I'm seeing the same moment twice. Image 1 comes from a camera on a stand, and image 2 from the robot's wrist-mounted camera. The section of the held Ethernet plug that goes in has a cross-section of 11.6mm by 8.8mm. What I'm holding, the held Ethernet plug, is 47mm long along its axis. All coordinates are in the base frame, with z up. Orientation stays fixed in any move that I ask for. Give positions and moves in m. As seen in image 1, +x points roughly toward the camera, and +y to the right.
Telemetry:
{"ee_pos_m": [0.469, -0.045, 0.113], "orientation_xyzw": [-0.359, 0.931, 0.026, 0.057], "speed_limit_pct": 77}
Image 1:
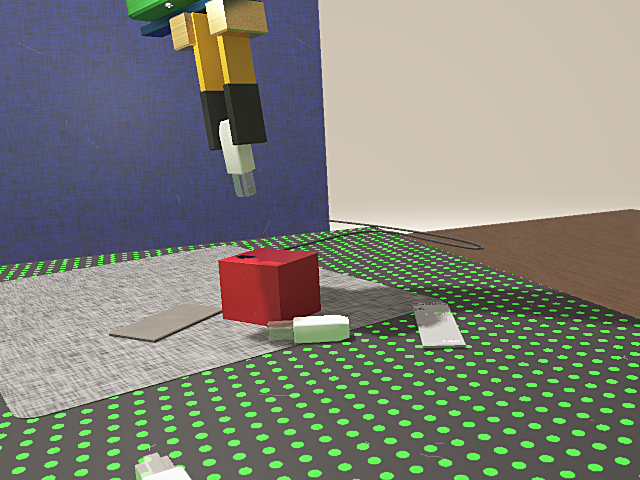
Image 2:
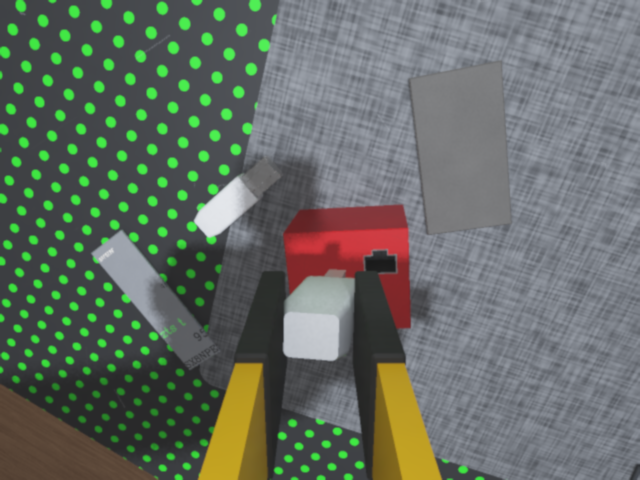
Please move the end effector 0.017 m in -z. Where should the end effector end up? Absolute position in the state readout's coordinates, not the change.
[0.469, -0.045, 0.096]
